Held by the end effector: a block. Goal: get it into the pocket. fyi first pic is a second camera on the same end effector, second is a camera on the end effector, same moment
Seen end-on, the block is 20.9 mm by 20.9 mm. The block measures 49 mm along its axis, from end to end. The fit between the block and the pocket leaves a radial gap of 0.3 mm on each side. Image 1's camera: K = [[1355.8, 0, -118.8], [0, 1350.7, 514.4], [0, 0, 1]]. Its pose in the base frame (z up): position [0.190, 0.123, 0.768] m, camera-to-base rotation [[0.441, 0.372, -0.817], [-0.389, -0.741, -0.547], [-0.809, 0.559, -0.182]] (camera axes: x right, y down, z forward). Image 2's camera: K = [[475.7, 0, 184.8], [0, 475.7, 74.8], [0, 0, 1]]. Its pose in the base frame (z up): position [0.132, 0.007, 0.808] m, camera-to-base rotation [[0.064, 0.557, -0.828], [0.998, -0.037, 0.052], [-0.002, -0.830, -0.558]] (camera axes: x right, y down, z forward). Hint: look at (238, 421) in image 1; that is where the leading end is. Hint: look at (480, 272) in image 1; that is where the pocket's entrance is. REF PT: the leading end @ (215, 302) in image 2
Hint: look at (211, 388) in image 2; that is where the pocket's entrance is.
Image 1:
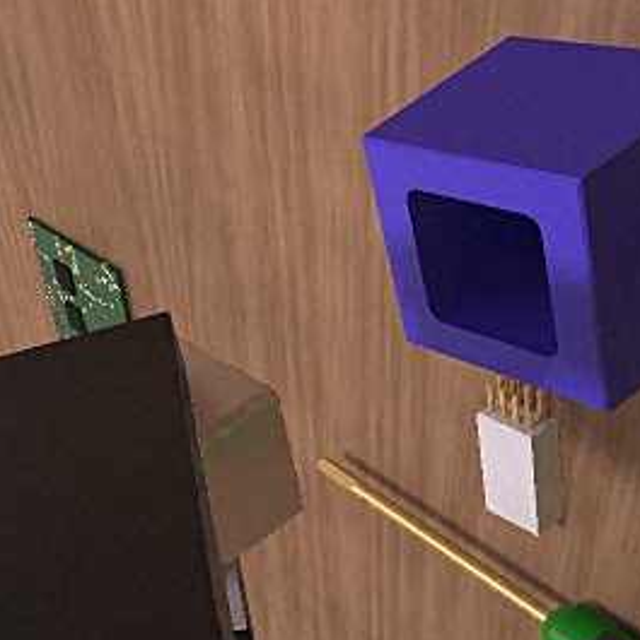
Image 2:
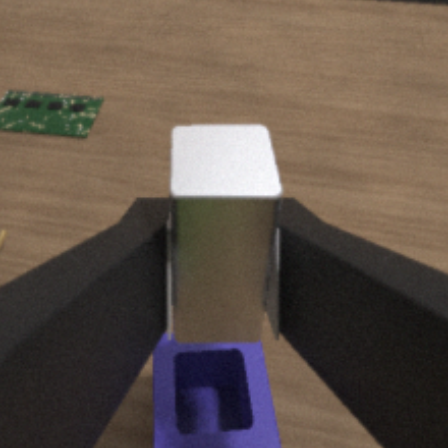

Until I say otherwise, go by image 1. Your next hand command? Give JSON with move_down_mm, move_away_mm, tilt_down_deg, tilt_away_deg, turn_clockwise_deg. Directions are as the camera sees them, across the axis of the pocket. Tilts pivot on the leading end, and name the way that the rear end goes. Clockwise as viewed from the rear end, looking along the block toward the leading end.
{"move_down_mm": 2.5, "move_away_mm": -2.6, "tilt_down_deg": 1, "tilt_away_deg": -1, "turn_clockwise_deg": -4}
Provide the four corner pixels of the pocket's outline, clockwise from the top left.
(403, 186), (539, 217), (560, 361), (430, 318)
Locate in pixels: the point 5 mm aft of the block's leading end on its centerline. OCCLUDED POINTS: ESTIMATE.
(208, 442)
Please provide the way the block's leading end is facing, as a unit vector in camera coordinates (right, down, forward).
[0.82, -0.55, 0.16]
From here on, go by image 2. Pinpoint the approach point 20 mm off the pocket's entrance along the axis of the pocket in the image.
(213, 354)
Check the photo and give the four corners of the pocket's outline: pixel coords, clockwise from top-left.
(173, 352), (242, 347), (255, 429), (176, 435)
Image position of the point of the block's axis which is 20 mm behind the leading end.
(218, 251)
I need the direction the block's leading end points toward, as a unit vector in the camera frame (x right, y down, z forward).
[0.00, 0.84, 0.54]
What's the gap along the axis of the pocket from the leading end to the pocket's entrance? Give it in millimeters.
38.3 mm
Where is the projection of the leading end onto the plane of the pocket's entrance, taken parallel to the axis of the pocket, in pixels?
(211, 375)
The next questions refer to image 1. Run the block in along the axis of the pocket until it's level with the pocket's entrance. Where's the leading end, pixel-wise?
(458, 264)
